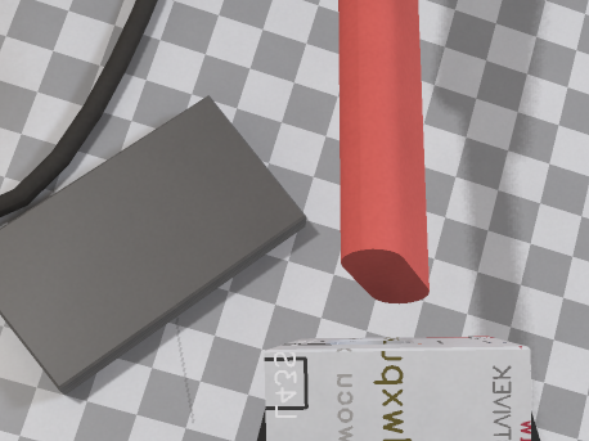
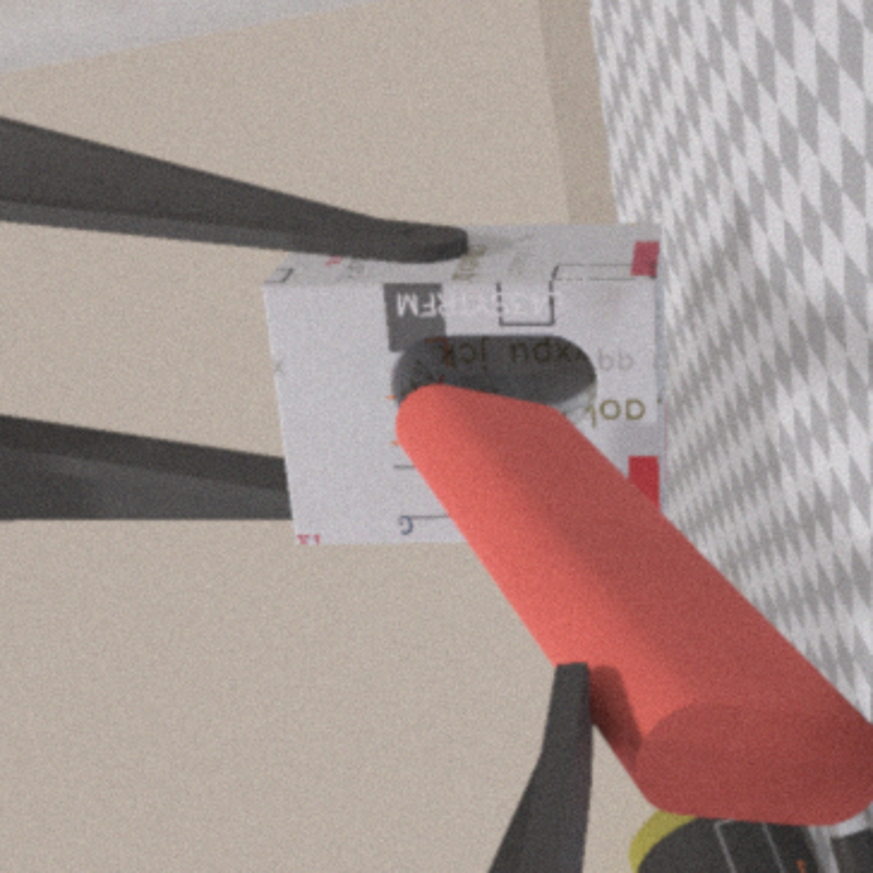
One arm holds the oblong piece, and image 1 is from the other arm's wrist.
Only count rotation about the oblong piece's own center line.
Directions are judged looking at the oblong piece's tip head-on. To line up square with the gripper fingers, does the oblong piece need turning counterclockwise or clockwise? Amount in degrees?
Clockwise, 18.6 degrees

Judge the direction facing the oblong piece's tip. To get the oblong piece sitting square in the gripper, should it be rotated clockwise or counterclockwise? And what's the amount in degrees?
Clockwise, 18.6 degrees

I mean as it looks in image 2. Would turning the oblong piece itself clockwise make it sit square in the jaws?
No

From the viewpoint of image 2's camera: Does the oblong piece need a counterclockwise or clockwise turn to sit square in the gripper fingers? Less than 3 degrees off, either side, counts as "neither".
Counterclockwise
